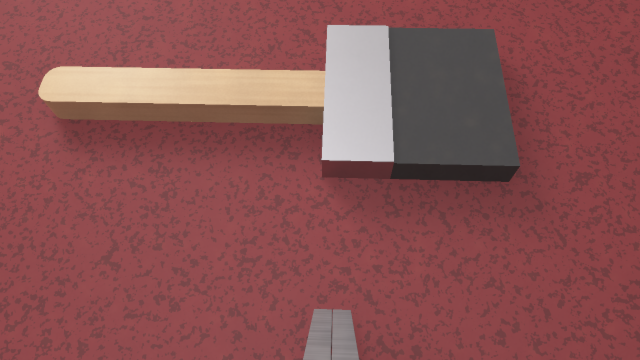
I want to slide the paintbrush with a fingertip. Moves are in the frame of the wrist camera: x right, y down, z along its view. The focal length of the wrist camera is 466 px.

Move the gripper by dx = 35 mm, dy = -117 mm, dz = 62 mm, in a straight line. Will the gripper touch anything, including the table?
Yes

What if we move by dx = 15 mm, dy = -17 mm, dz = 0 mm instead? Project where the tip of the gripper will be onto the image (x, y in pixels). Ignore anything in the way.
(381, 273)

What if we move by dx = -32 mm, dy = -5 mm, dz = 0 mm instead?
(228, 310)
